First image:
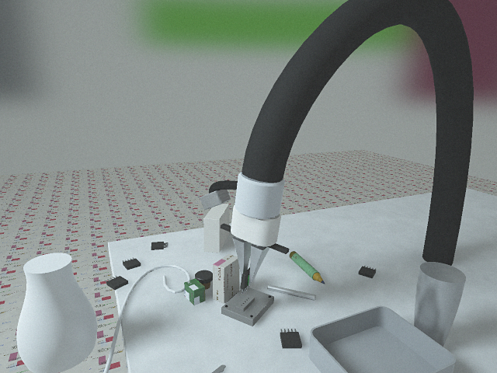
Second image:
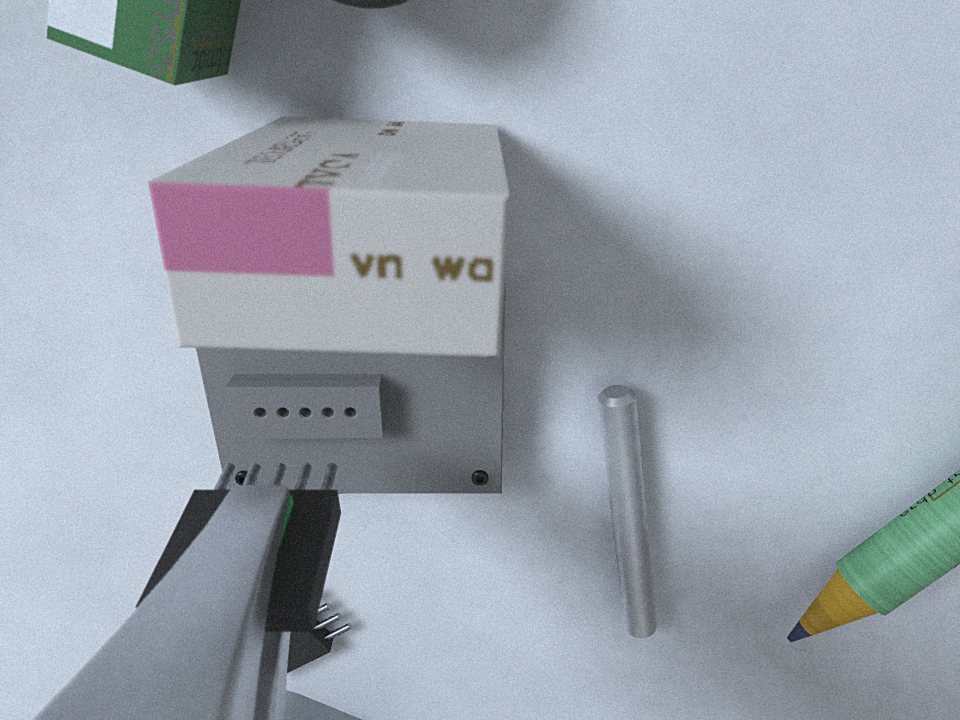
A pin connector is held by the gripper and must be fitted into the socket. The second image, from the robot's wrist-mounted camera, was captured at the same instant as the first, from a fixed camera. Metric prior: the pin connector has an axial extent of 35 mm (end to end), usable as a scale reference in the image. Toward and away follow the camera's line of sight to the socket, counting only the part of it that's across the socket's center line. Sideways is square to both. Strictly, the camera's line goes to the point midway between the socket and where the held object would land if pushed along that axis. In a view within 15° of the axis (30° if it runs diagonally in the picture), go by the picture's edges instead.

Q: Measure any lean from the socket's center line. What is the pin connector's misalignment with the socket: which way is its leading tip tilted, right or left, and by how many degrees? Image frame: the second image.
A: Left, 3 degrees
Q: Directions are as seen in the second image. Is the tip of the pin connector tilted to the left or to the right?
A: The tip is tilted to the left.
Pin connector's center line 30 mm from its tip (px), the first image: (248, 273)
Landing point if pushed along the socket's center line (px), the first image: (245, 301)
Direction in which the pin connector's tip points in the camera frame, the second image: [0.00, -0.55, 0.84]
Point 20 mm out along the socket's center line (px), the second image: (282, 465)
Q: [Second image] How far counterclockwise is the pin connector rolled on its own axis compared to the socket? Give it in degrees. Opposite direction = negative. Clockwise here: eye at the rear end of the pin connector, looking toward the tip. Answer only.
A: 0
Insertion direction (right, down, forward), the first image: [-0.02, 0.96, 0.28]
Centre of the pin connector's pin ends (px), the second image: (281, 466)
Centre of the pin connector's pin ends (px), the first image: (245, 290)
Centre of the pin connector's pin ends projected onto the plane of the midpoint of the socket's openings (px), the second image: (305, 413)
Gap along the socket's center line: 20.4 mm
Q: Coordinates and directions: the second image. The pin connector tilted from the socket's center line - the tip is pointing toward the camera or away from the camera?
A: Toward
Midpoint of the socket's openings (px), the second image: (305, 413)
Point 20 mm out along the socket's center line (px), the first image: (245, 290)
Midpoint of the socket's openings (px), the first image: (245, 301)
